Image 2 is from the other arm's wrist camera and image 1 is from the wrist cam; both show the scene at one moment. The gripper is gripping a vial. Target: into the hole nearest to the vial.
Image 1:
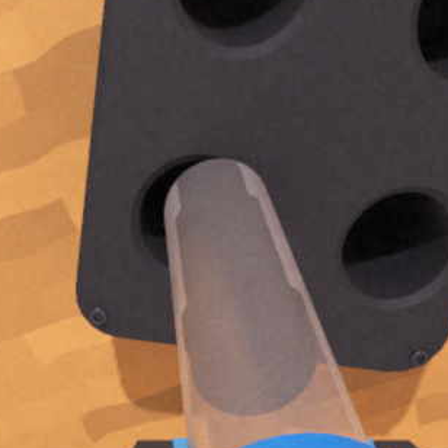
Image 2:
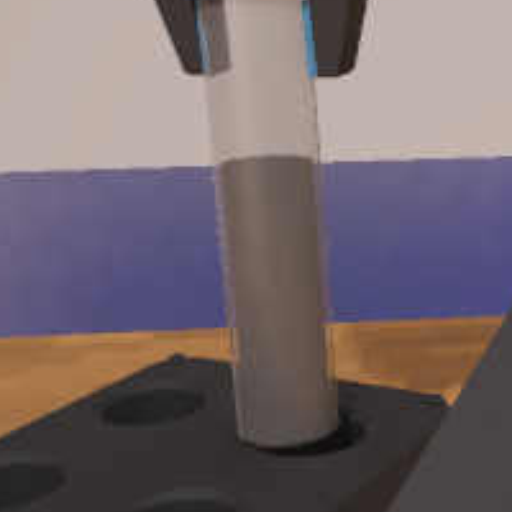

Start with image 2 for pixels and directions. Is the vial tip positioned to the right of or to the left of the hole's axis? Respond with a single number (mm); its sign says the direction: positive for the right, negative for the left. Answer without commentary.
-4.5
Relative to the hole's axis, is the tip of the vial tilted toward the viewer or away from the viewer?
Toward
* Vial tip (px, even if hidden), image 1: x=216, y=210
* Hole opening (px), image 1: x=196, y=222
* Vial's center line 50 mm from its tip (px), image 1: x=248, y=342
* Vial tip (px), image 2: x=289, y=430
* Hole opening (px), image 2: x=311, y=430
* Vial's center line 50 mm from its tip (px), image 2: x=269, y=193
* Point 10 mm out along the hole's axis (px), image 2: x=307, y=385
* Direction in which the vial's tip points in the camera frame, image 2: [0.01, 0.96, 0.27]
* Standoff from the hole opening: 0.5 mm
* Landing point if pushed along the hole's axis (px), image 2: x=289, y=433
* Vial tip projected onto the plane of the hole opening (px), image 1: x=216, y=209
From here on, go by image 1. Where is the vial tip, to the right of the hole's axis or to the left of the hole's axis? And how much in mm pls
Right, 4.3 mm
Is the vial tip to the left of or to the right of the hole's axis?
Right
